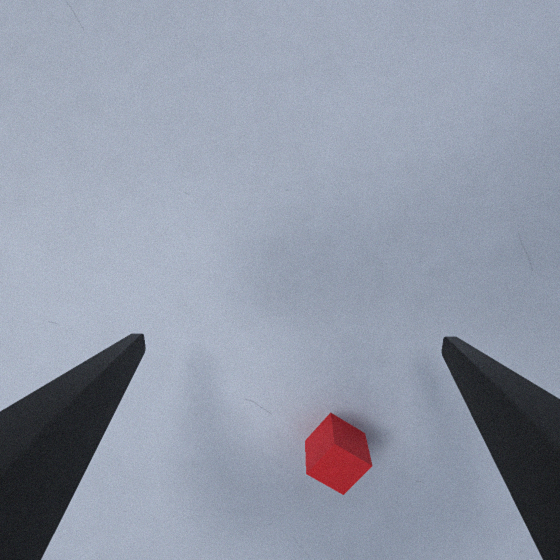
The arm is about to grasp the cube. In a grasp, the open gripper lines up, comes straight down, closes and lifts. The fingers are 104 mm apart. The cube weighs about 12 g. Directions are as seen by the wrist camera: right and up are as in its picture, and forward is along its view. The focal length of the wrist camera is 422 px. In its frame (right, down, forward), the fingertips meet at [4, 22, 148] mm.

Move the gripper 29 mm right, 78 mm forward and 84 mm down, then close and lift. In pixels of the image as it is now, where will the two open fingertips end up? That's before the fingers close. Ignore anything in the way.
[244, 475] and [439, 479]

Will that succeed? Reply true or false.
false

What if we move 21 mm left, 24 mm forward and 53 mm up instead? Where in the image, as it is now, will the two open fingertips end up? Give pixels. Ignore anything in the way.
[112, 204] and [367, 204]

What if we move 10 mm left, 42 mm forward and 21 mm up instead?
[152, 281] and [384, 283]

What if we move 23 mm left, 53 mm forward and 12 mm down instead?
[131, 351] and [349, 353]
